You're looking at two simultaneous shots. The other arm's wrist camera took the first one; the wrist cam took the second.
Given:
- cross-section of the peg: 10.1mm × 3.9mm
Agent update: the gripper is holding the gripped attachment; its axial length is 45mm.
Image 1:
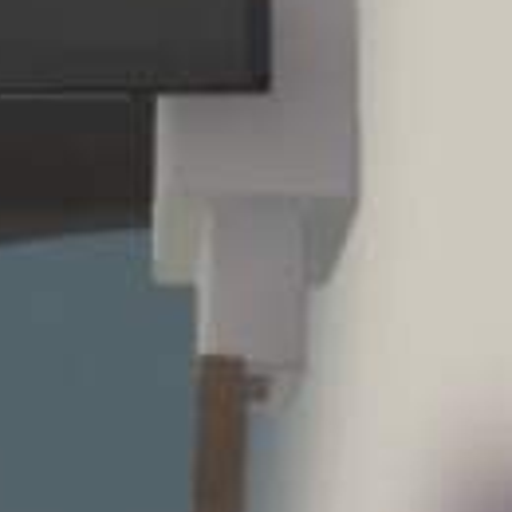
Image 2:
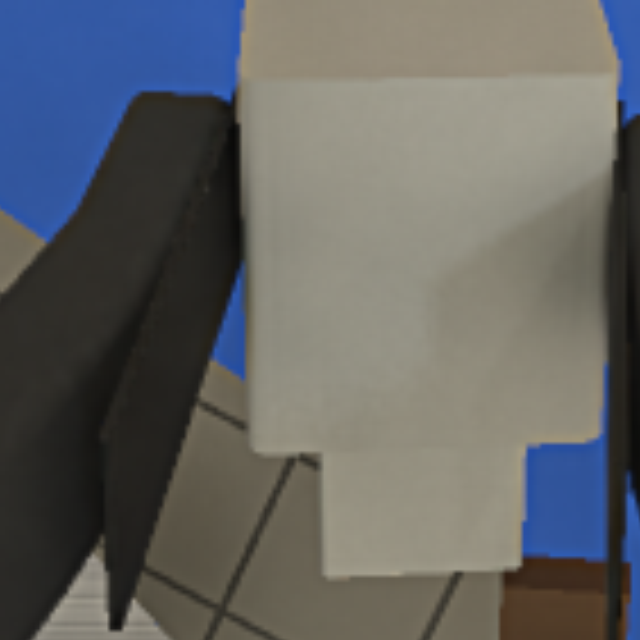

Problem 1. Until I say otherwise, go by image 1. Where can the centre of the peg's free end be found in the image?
(225, 370)
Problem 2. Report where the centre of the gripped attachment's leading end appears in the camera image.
(250, 389)
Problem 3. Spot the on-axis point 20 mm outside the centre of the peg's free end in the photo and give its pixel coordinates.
(233, 164)
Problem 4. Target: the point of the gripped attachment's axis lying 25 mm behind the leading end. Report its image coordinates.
(251, 152)
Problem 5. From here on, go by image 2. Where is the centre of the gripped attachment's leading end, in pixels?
(419, 535)
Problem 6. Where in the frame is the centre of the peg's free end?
(566, 574)
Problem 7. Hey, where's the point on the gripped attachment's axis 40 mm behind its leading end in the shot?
(424, 79)
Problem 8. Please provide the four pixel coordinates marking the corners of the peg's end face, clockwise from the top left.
(503, 553), (629, 561), (630, 595), (501, 586)
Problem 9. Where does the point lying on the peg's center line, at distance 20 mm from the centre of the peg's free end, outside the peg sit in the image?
(580, 351)
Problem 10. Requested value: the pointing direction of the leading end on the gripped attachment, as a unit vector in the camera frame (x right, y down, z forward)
[-0.03, 0.94, 0.34]
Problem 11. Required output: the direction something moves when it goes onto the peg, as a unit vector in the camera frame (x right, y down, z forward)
[-0.05, 0.95, 0.31]
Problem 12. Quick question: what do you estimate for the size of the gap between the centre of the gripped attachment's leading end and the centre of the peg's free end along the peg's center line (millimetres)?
1.5 mm
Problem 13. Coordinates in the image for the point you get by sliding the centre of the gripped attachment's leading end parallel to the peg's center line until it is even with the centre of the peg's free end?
(418, 550)
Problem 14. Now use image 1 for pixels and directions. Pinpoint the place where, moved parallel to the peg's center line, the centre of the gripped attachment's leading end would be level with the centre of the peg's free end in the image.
(249, 404)
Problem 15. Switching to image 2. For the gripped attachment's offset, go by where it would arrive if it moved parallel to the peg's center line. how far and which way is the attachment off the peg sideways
11.8 mm left
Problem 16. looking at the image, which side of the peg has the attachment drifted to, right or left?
left
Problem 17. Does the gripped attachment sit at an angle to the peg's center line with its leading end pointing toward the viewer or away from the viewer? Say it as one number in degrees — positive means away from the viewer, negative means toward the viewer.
2
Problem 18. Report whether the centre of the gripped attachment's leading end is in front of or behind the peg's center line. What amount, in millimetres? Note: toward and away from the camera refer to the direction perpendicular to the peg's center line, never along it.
behind, 1.9 mm
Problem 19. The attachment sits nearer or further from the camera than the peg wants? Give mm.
Further, 1.9 mm.
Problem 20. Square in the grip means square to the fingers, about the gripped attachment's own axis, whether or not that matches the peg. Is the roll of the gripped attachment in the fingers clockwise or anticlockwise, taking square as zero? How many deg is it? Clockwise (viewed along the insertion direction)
anticlockwise, 8°
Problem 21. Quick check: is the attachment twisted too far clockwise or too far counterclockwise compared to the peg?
counterclockwise
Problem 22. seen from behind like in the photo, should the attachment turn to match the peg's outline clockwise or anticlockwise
clockwise
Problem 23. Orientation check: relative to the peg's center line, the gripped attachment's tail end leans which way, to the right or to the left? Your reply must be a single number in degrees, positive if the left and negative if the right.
1
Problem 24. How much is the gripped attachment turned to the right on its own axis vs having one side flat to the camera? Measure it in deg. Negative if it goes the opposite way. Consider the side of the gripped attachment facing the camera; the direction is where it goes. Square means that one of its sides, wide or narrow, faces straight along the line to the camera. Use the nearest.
3
